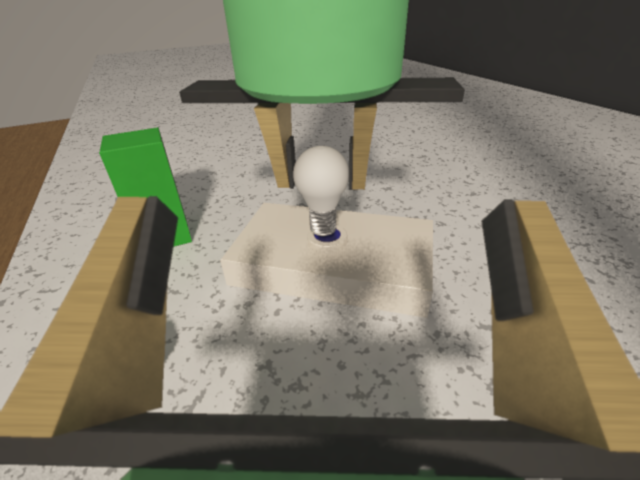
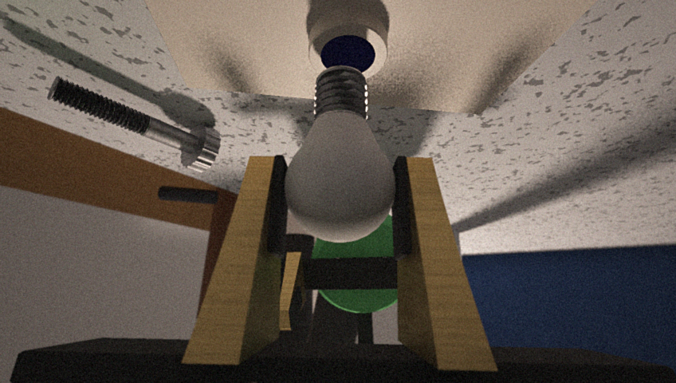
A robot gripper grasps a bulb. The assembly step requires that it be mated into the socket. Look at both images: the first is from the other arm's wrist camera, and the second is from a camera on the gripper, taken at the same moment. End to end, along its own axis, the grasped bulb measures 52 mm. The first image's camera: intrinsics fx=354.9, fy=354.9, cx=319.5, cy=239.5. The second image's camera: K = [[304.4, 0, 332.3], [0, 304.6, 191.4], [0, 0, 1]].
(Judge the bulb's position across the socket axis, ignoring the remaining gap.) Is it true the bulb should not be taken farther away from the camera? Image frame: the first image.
No

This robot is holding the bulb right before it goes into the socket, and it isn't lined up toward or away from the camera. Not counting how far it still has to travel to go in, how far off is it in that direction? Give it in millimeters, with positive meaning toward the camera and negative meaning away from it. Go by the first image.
+3.2 mm

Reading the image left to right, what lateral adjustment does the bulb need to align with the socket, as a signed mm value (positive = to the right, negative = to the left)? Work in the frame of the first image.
+2.5 mm

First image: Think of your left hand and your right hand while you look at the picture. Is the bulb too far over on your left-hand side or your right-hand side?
It's too far over on the left-hand side.
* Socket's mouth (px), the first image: [327, 234]
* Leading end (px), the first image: [323, 228]
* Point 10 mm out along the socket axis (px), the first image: [327, 221]
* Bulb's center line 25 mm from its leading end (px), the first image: [322, 192]
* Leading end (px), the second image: [341, 82]
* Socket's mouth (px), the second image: [347, 57]
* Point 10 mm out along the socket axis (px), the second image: [347, 82]
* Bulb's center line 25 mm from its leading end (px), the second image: [340, 151]
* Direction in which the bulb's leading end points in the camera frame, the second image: [0.02, -0.94, 0.33]
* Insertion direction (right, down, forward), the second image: [0.02, -0.94, 0.33]
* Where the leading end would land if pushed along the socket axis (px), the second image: [341, 65]
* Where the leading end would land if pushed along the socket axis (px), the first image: [323, 237]

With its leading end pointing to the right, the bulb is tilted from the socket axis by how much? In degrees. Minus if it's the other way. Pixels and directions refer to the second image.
0
